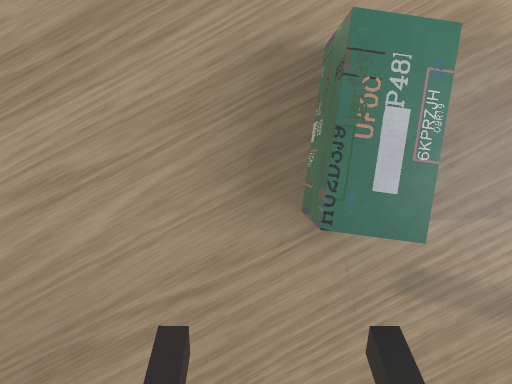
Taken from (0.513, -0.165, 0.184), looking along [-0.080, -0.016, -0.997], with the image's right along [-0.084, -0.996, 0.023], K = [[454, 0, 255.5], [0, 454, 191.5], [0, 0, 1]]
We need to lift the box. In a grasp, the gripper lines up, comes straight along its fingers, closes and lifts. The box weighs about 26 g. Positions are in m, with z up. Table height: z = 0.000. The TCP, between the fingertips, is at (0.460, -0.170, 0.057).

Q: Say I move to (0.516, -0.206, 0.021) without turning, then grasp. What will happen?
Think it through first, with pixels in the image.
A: Open fingertips: (288, 136) and (430, 138)
Their height above the table: 0.021 m
Way in: clear.
The fingers overlap it by 0.030 m from their tips.
Width at the pads: 0.034 m
Once gripped, the pads press on it about 5° from head-on.
Weight: about 26 g
Center of mass: (368, 132)
The pads can hold that.
Answer: It's held firmly, and lifts cleanly.

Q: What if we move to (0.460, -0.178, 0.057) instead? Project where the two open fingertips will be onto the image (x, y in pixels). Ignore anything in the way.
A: (216, 334) and (392, 334)

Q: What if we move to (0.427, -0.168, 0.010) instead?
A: (207, 372) and (336, 372)

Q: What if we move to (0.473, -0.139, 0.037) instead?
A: (98, 285) and (254, 286)

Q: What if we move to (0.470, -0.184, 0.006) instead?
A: (239, 259) and (366, 260)
